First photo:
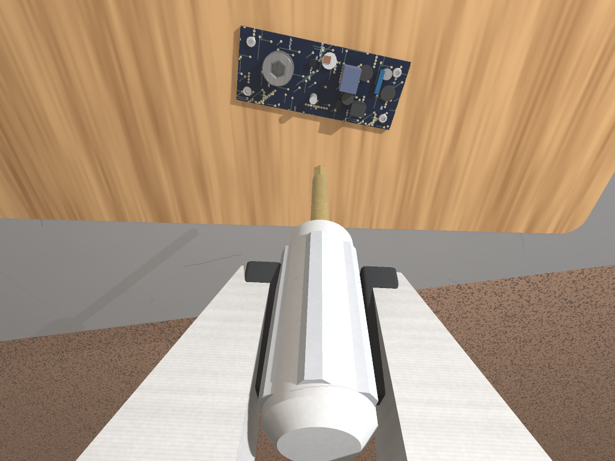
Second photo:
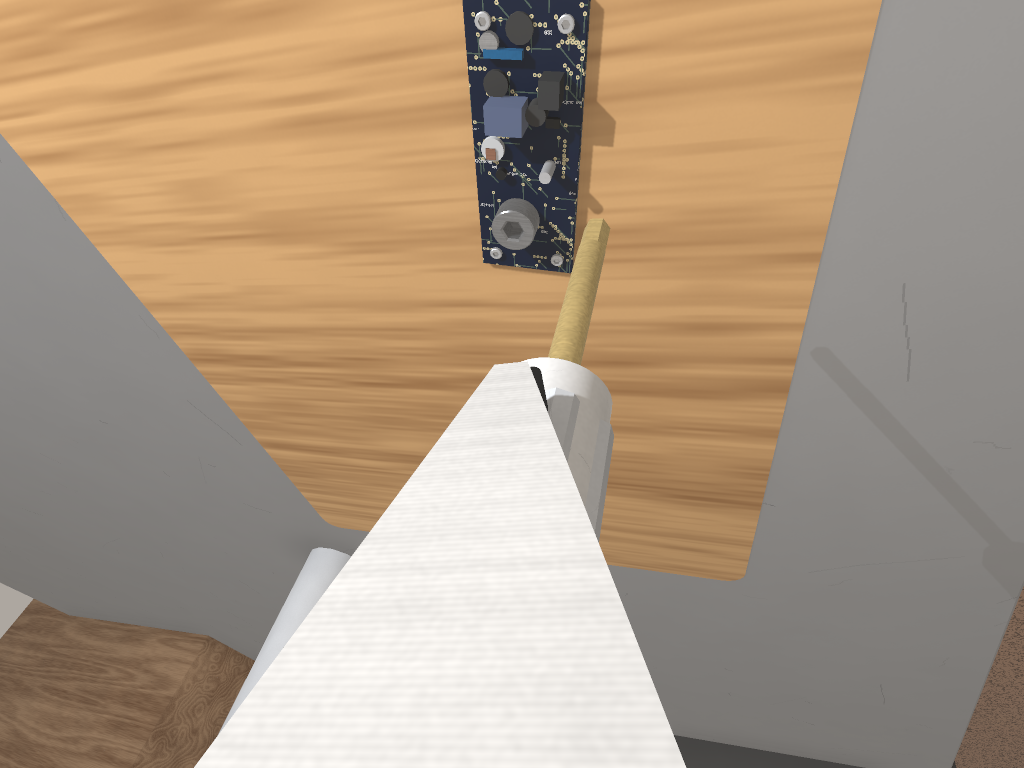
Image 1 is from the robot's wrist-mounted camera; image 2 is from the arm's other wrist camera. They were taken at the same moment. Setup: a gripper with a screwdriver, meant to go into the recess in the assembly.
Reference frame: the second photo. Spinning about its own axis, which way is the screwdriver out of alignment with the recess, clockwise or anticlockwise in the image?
It's out anticlockwise.
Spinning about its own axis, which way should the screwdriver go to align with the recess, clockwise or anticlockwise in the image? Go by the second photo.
It should go clockwise.
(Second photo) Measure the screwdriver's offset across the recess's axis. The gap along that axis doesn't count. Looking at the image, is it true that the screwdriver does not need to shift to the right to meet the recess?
Yes
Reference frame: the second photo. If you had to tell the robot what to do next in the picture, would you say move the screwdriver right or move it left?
I'd say move it left.
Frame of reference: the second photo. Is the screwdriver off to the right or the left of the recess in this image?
The right
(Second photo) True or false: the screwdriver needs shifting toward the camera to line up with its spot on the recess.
False
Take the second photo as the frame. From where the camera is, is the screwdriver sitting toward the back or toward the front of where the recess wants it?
front
